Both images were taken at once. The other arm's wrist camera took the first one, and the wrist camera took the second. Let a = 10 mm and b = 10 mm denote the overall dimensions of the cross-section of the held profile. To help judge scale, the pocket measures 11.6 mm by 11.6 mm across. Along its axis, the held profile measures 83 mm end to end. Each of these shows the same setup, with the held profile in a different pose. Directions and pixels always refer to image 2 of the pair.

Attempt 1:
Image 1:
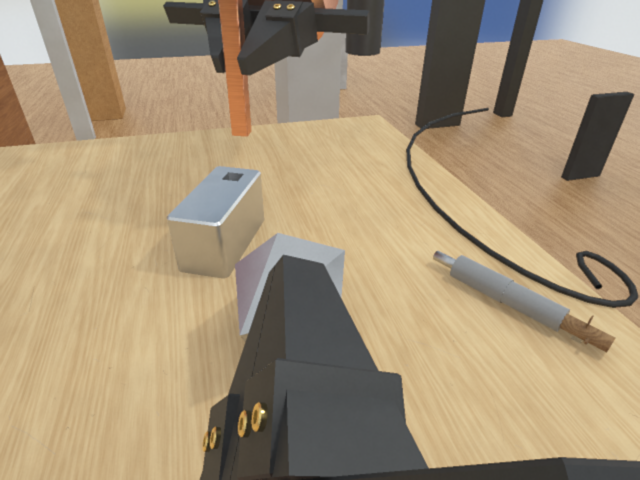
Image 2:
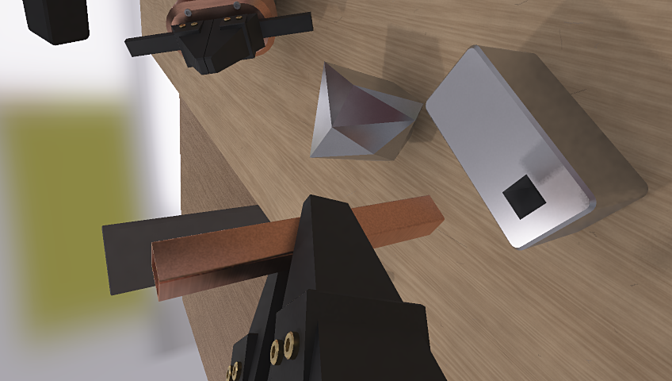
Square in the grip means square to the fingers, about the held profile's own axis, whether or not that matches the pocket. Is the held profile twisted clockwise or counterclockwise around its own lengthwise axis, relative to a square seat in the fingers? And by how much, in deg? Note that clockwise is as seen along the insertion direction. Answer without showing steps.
10° counterclockwise

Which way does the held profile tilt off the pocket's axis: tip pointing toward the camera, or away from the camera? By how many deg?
1° toward

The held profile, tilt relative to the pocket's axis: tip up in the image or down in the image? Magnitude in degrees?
0°

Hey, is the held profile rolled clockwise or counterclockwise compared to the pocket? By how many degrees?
5° counterclockwise

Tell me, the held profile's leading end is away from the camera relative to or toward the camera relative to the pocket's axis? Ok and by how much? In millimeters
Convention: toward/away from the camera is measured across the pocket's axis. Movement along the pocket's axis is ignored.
12.8 mm away
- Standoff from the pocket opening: 33.2 mm

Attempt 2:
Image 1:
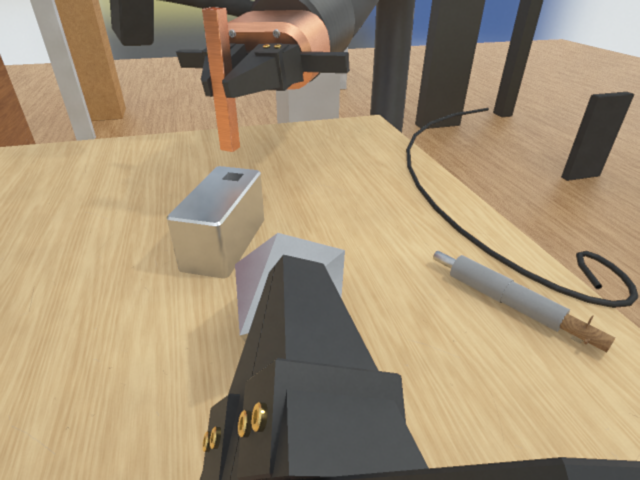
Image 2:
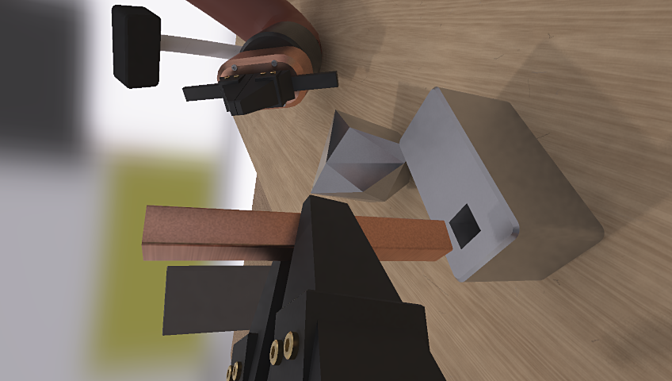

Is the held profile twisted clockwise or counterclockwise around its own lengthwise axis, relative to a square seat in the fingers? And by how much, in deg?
2° counterclockwise

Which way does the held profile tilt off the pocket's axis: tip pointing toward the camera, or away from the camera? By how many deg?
0°

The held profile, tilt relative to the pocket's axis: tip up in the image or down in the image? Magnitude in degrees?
0°

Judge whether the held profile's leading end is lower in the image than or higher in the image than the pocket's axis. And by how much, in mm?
5.1 mm lower

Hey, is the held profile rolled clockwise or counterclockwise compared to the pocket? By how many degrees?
9° clockwise

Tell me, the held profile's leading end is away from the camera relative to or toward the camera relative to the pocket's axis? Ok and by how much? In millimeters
7.7 mm toward
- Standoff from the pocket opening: 16.4 mm

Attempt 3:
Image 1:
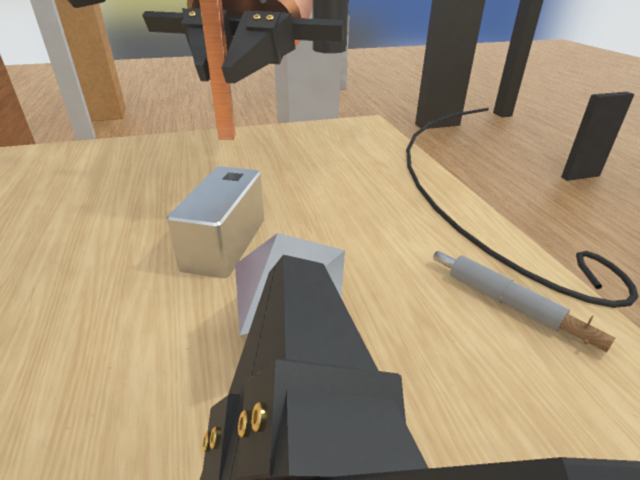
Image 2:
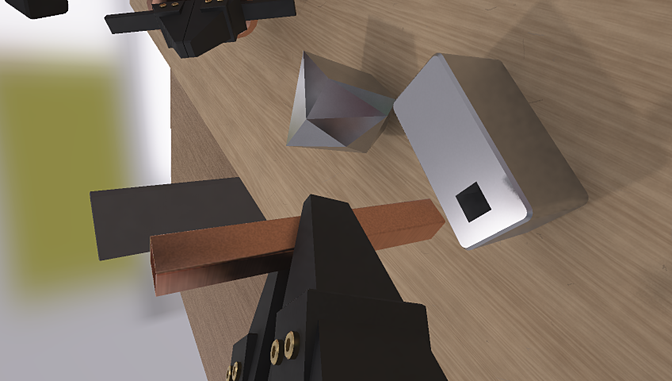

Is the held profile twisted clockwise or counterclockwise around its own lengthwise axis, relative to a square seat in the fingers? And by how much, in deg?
13° counterclockwise

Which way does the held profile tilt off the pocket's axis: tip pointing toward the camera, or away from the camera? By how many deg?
2° toward

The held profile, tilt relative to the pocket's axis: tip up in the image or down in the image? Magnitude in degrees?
2° down

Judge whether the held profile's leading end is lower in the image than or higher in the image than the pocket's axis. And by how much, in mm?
2.5 mm lower

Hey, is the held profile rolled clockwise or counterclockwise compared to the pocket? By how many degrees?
13° counterclockwise

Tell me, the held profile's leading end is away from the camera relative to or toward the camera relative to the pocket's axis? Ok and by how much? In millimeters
2.9 mm toward
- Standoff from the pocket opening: 26.6 mm

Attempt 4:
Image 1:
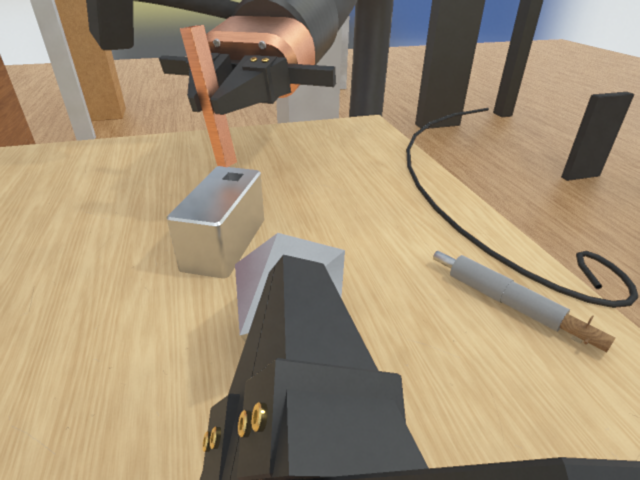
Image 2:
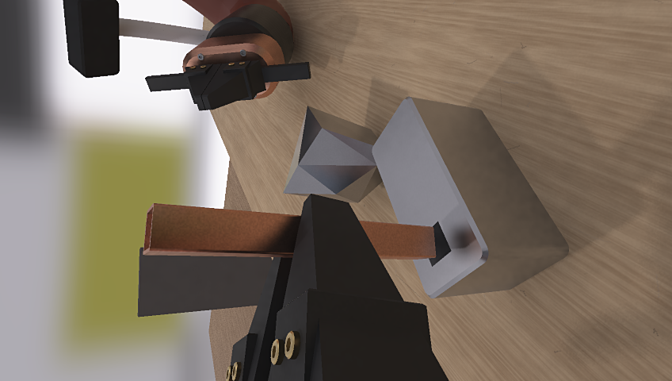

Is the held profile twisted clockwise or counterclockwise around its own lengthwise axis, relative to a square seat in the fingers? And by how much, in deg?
15° clockwise

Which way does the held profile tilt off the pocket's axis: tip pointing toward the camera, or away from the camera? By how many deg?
7° away

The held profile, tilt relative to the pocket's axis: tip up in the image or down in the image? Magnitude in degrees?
3° down

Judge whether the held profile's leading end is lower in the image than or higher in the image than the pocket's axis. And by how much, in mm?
0.4 mm higher

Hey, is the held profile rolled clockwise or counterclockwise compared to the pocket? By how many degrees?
23° clockwise

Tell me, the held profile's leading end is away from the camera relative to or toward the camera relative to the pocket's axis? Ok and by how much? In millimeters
4.1 mm toward
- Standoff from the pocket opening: 8.4 mm

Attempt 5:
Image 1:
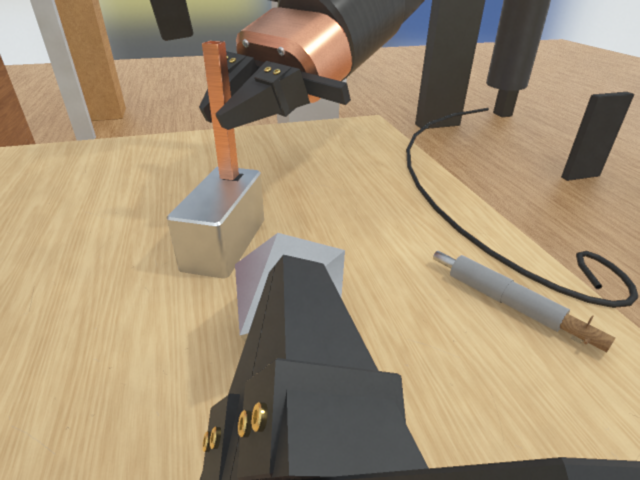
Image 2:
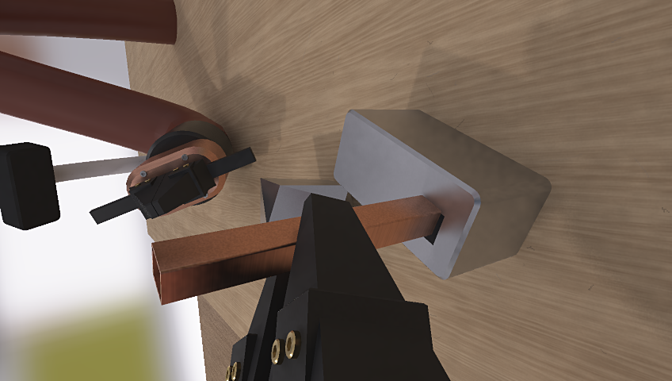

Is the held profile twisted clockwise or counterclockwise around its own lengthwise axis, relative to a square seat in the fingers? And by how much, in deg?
29° counterclockwise

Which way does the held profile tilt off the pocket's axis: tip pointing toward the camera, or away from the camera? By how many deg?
1° away

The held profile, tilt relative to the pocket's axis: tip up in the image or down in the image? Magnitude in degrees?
1° up

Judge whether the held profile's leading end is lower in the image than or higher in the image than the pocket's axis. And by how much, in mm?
2.1 mm higher

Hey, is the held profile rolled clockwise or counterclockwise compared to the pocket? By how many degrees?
2° clockwise

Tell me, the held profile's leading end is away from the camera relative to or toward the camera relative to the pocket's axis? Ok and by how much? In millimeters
0.9 mm toward
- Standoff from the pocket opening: 0.4 mm
